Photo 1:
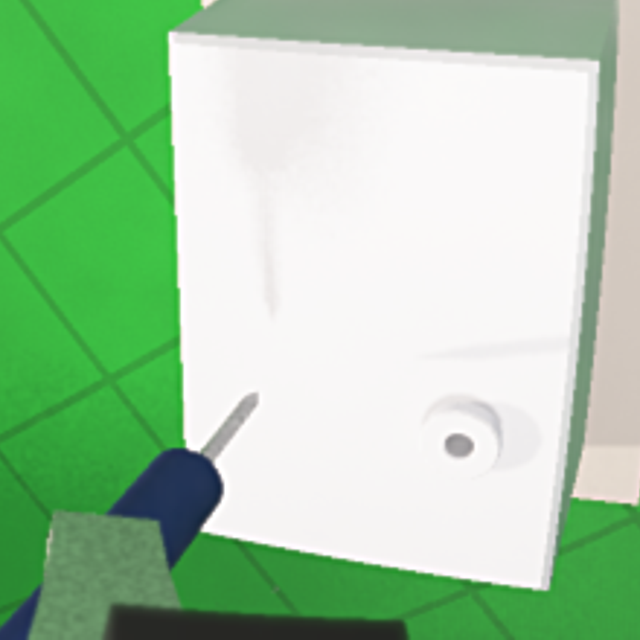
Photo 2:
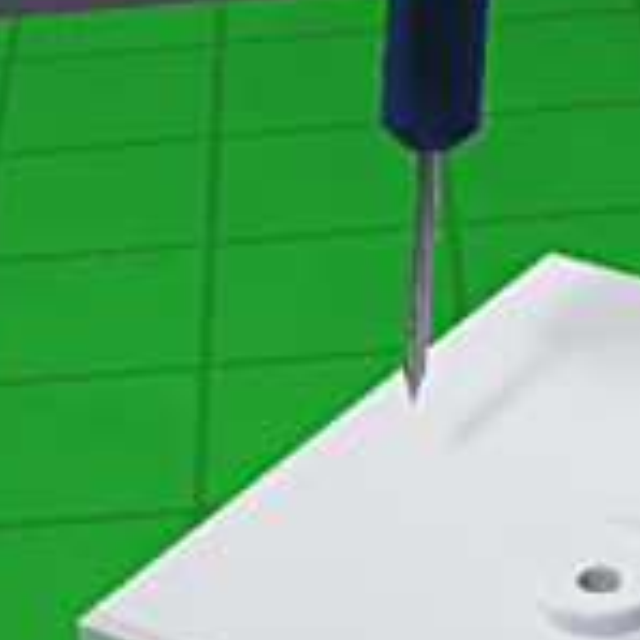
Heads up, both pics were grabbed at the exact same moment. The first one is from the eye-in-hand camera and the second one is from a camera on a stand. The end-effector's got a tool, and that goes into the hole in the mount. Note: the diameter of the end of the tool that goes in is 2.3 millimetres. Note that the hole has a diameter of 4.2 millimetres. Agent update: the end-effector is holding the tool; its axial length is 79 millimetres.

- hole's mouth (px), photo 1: x=459, y=447
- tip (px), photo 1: x=257, y=392
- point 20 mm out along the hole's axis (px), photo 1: x=425, y=532
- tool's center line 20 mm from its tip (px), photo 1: x=210, y=452
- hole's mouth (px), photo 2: x=600, y=578
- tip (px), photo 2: x=412, y=402
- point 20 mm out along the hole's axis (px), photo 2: x=593, y=393
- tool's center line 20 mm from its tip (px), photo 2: x=424, y=212
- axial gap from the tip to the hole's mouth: 6.6 mm
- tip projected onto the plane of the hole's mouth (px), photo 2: x=417, y=458
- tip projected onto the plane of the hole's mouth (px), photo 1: x=273, y=368
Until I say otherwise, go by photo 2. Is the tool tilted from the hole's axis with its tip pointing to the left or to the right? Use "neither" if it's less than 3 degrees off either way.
left
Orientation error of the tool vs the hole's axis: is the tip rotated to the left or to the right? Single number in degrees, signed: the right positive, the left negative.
-7.2
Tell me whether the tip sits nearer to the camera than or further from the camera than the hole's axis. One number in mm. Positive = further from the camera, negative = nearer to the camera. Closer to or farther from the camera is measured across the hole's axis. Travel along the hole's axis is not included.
22.6
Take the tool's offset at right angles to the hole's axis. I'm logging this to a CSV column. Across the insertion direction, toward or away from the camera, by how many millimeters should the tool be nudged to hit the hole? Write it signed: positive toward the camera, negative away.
22.6
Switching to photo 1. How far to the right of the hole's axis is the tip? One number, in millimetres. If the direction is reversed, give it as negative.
-28.1
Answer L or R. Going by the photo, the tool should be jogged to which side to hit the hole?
R
